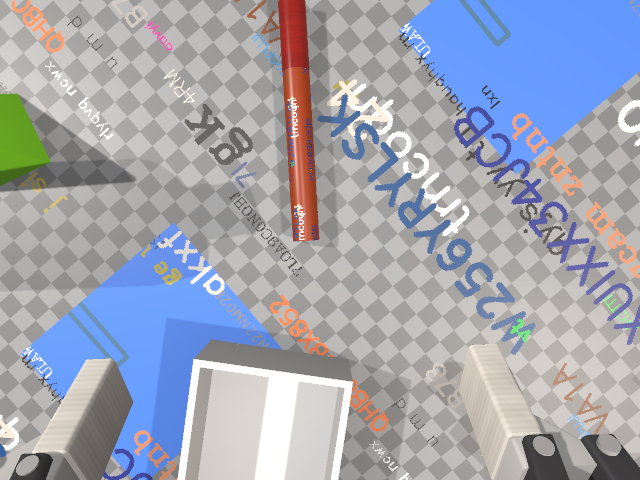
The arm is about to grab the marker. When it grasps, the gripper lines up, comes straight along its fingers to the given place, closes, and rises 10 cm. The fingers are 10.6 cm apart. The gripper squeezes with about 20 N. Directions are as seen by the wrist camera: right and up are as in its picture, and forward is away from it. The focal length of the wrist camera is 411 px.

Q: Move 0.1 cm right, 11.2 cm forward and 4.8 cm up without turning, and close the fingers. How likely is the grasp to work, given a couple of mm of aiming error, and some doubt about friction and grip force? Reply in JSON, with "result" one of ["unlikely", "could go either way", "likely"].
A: {"result": "could go either way"}

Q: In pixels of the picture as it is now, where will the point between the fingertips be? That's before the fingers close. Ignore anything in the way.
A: (307, 229)

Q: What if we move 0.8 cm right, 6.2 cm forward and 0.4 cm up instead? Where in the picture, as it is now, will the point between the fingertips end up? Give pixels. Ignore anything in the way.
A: (319, 321)

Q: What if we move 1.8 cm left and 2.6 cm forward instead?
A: (251, 352)

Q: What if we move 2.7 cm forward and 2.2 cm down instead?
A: (298, 409)

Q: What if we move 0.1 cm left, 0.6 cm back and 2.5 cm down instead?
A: (288, 465)

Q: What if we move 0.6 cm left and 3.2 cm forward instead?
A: (285, 348)

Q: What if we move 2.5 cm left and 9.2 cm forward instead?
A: (258, 318)

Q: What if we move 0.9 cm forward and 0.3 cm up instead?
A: (295, 358)
